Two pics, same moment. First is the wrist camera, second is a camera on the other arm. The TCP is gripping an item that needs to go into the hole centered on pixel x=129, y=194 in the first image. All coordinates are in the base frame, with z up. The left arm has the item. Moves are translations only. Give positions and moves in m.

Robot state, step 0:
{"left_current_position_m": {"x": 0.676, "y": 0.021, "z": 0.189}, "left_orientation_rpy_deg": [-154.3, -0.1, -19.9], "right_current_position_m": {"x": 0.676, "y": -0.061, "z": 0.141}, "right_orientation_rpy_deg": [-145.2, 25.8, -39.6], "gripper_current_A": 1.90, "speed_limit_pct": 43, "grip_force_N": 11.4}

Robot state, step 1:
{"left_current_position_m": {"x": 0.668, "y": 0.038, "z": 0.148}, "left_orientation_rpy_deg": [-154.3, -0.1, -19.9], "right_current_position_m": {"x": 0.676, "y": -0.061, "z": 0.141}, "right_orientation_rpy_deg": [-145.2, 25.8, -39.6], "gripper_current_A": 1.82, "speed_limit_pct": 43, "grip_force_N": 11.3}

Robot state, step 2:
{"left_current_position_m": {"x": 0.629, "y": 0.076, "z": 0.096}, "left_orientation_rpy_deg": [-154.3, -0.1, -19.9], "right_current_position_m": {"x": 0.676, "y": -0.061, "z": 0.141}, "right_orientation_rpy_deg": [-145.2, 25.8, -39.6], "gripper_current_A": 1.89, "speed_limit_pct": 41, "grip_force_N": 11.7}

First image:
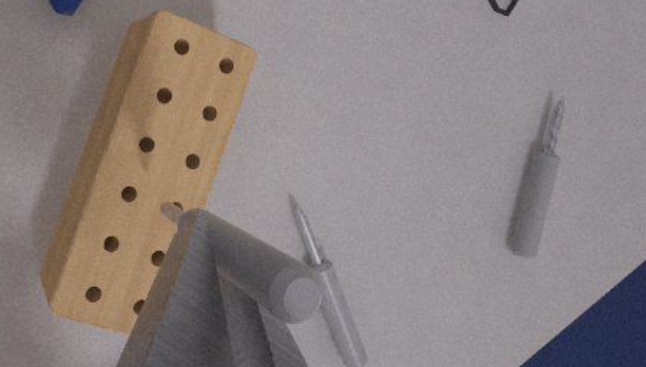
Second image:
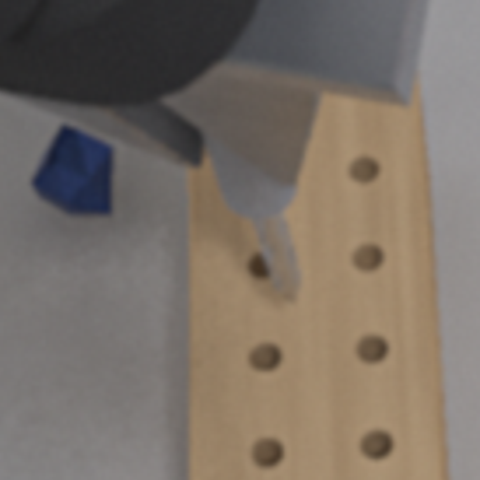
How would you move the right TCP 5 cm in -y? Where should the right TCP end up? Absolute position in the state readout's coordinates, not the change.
{"x": 0.676, "y": -0.111, "z": 0.141}
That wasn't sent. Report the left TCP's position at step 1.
{"x": 0.668, "y": 0.038, "z": 0.148}
